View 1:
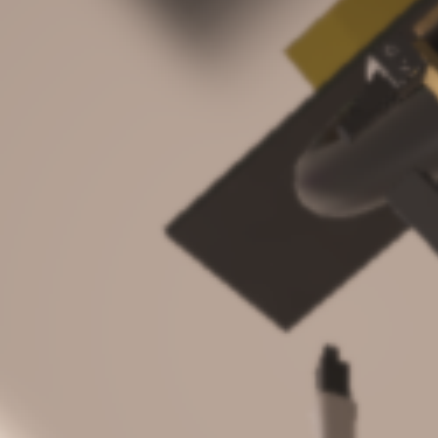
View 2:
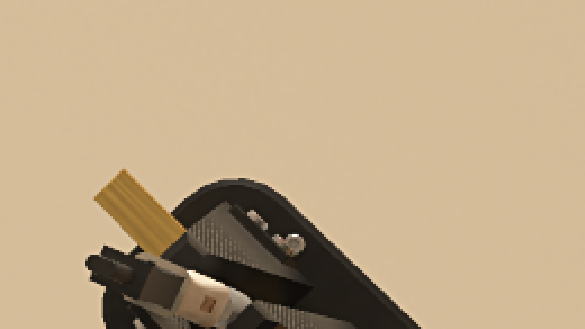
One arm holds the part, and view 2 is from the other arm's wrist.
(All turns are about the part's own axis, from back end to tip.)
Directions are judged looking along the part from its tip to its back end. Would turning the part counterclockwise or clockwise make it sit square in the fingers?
Clockwise
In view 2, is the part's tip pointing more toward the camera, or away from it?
Toward
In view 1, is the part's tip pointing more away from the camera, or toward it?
Away
